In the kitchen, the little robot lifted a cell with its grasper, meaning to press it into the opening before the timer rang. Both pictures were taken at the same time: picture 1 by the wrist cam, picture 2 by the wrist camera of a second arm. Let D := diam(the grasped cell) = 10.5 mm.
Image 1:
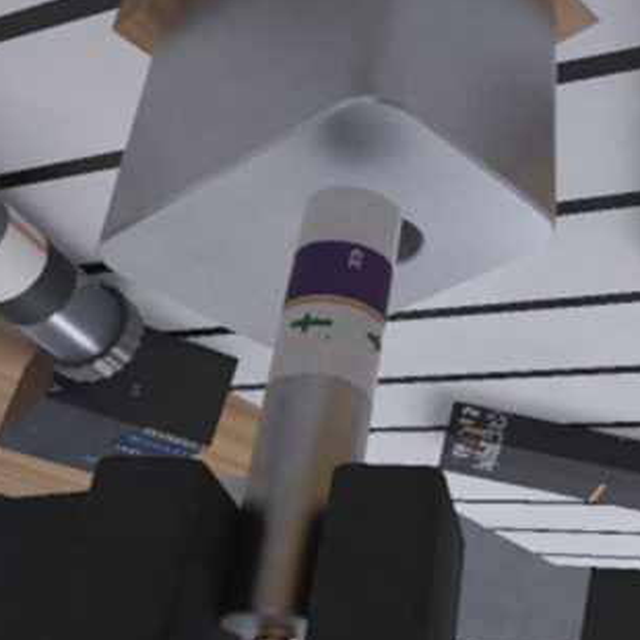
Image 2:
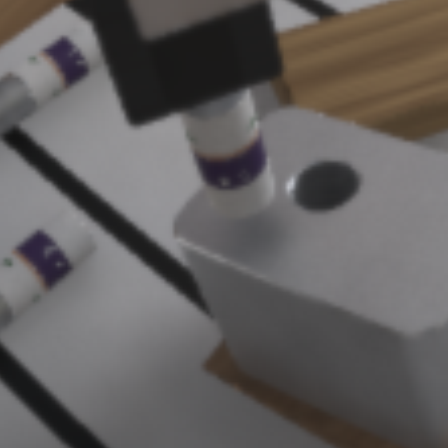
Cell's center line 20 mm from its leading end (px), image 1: [323, 378]
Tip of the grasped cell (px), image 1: [353, 210]
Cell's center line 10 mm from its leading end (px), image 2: [228, 150]
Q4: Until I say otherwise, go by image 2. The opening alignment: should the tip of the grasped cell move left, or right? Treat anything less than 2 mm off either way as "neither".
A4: Right
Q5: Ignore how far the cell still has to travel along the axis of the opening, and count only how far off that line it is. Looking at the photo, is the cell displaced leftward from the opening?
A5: Yes
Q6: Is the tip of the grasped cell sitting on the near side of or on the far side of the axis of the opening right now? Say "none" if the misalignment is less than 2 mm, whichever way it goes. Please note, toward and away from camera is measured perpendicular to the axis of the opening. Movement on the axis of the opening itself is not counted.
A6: none
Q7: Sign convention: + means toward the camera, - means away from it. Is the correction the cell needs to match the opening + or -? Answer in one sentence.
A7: The correction is -.
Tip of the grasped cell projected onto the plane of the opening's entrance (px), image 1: [358, 175]
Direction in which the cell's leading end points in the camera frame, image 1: [0.03, -0.83, 0.56]
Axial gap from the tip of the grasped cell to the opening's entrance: 5.0 mm
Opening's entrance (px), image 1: [376, 240]
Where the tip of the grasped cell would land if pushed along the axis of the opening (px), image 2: [250, 214]
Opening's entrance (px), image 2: [324, 184]
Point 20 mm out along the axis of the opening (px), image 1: [359, 389]
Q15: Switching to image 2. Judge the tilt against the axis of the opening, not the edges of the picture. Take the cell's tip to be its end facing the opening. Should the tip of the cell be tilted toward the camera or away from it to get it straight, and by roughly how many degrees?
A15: Toward the camera, 3°
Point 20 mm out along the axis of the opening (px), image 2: [297, 92]
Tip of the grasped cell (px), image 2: [242, 193]
